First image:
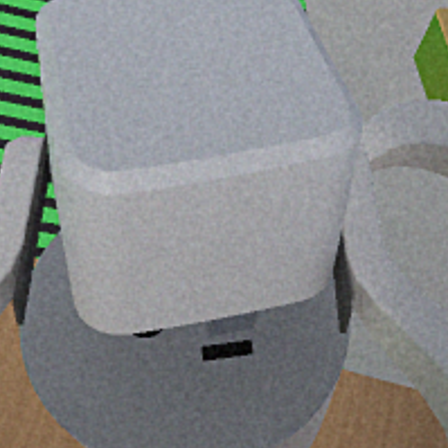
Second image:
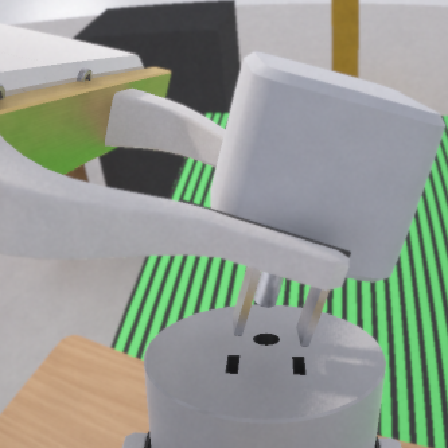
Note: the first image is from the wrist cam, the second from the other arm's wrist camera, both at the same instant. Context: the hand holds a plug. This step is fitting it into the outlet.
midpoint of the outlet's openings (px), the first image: [186, 316]
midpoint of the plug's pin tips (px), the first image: [182, 301]
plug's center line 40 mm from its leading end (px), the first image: [188, 108]
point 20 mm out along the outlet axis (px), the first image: [176, 272]
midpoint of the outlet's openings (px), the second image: [266, 352]
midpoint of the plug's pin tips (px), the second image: [266, 318]
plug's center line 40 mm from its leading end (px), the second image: [328, 121]
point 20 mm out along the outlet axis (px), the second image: [268, 258]
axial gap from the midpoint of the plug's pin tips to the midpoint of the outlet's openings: 7.6 mm
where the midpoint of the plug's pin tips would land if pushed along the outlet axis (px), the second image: [266, 352]
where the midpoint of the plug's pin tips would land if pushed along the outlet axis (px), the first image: [185, 315]
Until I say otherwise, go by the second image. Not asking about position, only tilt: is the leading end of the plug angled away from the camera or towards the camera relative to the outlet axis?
away
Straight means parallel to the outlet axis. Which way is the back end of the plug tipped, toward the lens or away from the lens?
Toward the lens
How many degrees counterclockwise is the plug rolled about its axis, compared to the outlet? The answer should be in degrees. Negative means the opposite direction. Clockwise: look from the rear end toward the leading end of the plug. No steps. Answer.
7
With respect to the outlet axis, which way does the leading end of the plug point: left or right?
left
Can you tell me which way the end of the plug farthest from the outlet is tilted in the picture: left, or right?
Right
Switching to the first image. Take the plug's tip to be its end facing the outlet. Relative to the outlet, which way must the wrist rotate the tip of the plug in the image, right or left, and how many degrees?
Right, 8 degrees
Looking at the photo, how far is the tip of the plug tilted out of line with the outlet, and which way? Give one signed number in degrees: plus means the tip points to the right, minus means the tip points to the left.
-8°
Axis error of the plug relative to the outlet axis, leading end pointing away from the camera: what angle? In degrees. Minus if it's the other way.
-14
